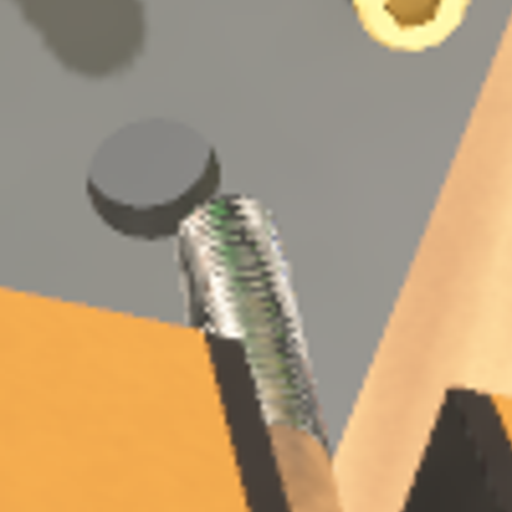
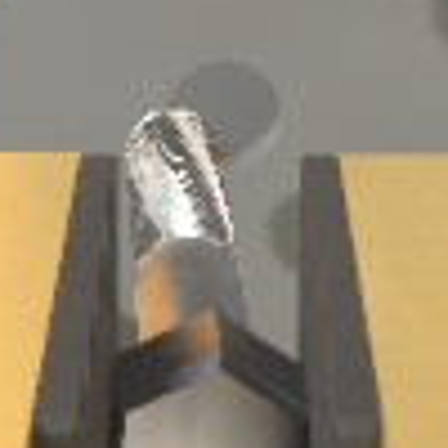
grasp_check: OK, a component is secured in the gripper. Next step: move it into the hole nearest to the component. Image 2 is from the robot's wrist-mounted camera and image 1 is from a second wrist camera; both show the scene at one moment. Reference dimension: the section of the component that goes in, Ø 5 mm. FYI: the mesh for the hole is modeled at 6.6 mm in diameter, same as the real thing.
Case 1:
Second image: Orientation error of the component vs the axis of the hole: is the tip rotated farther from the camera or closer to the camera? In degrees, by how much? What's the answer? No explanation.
0°
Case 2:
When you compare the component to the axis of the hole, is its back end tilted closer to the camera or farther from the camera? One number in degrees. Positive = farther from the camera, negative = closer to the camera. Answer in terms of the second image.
0
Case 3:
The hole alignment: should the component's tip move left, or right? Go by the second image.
right
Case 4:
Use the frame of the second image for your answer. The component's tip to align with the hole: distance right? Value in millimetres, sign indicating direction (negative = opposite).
3
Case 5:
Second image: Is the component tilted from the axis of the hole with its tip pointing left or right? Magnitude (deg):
left, 4°
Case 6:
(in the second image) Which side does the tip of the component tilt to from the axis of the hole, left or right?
left
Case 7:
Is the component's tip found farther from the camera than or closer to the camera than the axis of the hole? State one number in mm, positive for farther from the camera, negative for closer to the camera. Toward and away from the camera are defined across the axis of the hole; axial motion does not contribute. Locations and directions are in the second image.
0
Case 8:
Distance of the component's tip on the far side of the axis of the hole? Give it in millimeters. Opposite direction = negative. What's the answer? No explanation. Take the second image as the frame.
0
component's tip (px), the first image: (228, 239)
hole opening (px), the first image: (153, 179)
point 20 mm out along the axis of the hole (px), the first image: (213, 416)
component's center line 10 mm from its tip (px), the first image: (249, 355)
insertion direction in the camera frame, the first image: [-0.07, -0.28, 0.96]
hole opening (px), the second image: (225, 116)
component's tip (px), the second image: (171, 149)
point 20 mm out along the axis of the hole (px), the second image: (227, 250)
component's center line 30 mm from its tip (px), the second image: (201, 392)
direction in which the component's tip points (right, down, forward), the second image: [-0.07, -0.17, 0.98]
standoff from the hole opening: 5 mm
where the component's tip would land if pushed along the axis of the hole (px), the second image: (172, 120)
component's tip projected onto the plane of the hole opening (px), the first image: (213, 188)
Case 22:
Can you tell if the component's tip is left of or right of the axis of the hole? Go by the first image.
right
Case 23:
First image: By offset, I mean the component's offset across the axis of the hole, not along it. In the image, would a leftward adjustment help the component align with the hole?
Yes
